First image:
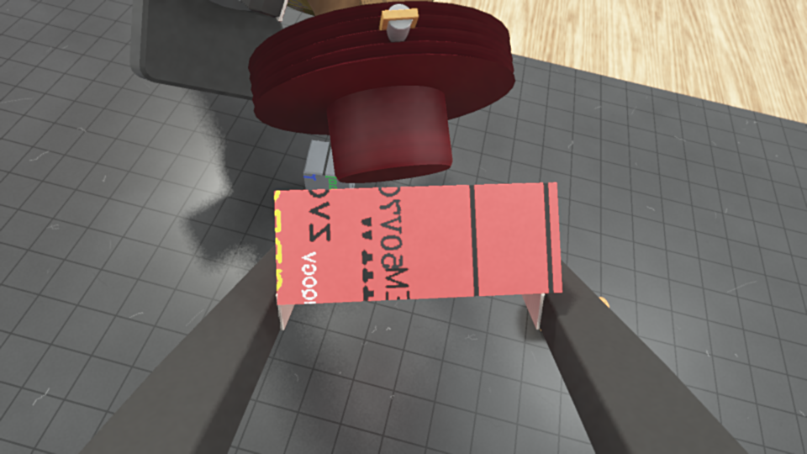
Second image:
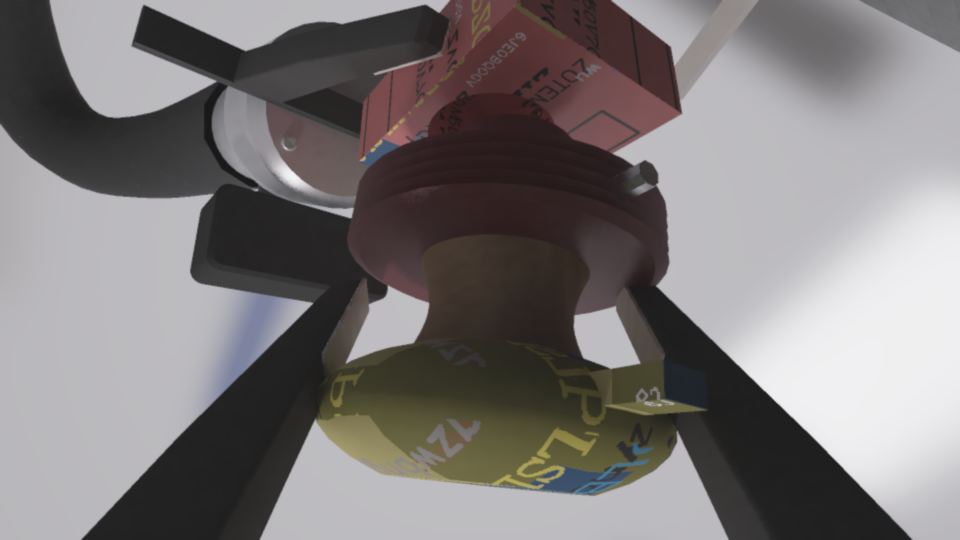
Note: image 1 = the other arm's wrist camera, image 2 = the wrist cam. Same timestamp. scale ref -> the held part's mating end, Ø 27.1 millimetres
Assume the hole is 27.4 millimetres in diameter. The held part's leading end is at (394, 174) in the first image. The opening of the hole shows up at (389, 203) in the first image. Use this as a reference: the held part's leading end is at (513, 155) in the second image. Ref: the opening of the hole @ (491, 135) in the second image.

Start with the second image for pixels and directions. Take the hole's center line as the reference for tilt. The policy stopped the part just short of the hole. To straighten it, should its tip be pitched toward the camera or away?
Its tip should be pitched toward the camera.
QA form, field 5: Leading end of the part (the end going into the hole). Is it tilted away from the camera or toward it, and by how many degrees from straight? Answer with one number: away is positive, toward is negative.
1.7°
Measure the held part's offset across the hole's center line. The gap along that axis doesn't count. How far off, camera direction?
2.9 mm too close to the camera.
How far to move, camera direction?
2.9 mm away from the camera.
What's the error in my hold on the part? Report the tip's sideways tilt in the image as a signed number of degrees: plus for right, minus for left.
5.3°
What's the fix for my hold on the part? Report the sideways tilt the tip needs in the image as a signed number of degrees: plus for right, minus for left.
-5.3°
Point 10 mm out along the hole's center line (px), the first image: (387, 157)
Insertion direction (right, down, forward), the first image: [0.04, 1.00, -0.04]
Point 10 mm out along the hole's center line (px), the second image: (492, 176)
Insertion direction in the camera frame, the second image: [0.00, -0.93, 0.36]
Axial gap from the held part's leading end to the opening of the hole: 7.0 mm
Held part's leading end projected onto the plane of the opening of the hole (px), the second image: (513, 126)
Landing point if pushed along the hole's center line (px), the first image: (395, 205)
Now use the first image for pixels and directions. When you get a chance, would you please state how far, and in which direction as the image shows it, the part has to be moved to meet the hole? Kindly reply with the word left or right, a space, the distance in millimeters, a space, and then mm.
left 1.4 mm
